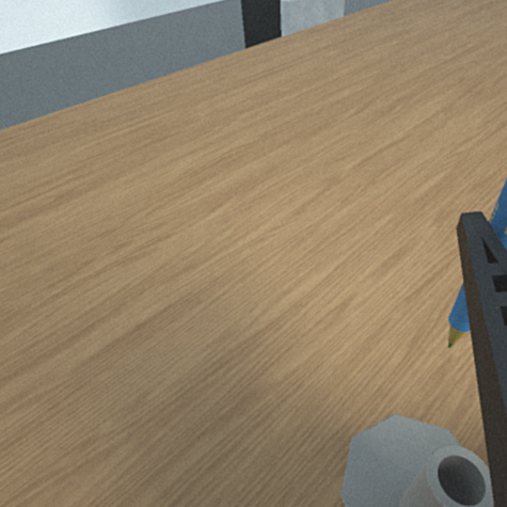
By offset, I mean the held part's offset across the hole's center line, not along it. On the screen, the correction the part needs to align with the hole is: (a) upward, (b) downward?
(b) downward
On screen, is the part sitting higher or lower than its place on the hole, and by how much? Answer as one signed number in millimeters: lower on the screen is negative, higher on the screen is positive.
+36 mm
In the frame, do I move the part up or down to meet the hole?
down
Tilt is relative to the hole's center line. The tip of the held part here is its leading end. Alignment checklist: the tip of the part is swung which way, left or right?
right
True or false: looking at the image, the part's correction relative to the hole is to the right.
True
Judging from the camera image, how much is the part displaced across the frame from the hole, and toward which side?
1 mm toward the left
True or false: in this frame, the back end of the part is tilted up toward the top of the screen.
False
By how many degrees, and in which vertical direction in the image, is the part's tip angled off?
2.9° up
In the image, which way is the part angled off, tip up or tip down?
Tip up
